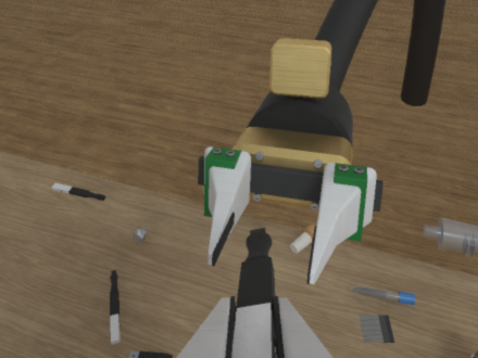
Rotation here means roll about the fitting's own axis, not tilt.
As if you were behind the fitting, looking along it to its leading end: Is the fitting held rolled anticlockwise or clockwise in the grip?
Anticlockwise
